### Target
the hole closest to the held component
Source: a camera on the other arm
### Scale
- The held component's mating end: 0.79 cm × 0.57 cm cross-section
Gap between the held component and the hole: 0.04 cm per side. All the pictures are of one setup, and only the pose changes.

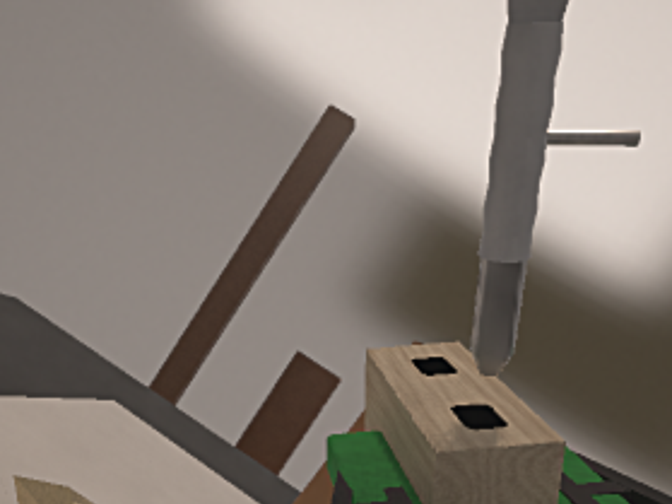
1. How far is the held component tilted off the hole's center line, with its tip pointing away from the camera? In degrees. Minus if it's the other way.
3.8

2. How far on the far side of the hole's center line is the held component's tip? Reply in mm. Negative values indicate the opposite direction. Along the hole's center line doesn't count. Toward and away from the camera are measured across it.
-1.9

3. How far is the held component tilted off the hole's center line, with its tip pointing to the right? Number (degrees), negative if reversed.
-2.3

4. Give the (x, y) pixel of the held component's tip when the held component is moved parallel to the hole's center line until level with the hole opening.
(484,422)

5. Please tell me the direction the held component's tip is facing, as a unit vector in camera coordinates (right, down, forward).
[0.04, 0.89, 0.46]

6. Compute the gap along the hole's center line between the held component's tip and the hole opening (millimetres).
8.2 mm

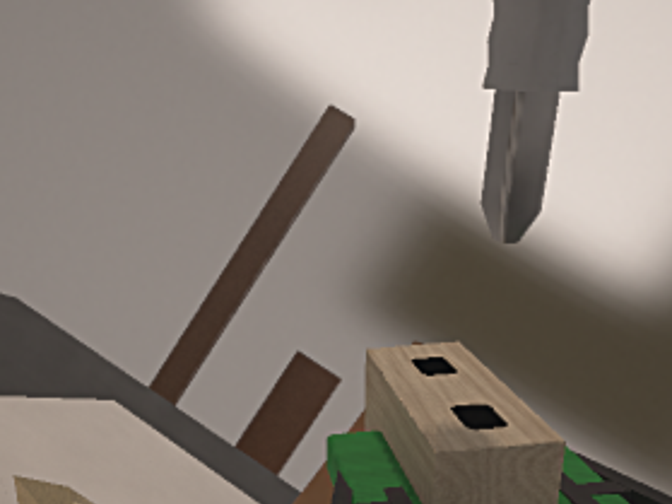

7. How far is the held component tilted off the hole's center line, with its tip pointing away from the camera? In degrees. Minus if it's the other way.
0.6

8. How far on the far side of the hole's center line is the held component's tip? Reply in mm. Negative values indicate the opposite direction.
0.7

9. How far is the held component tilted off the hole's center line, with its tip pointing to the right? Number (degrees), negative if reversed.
-2.9

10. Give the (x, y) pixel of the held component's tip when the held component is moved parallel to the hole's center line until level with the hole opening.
(490,415)

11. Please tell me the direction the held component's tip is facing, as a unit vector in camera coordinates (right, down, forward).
[0.01, 0.91, 0.42]

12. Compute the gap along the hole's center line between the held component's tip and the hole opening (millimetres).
26.2 mm

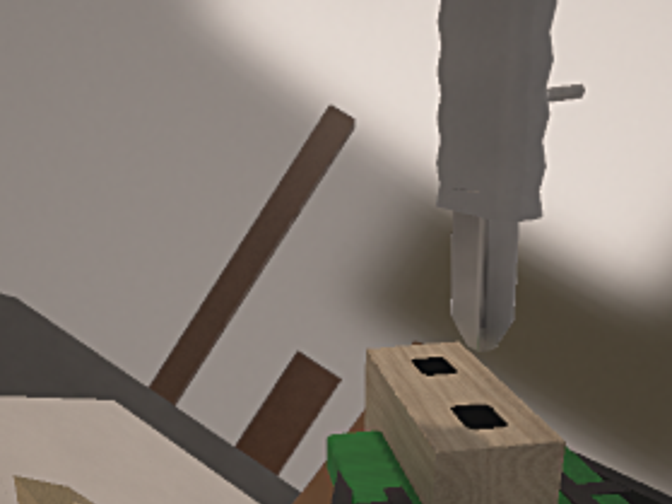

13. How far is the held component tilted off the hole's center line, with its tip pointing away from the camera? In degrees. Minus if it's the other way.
1.0

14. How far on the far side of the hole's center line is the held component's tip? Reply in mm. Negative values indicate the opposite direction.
-3.4

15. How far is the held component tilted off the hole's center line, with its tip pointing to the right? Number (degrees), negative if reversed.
2.1

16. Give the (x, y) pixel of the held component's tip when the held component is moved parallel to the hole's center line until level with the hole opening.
(474,426)

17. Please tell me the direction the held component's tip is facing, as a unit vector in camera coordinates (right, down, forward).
[0.10, 0.91, 0.40]

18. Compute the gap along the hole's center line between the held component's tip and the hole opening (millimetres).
12.3 mm
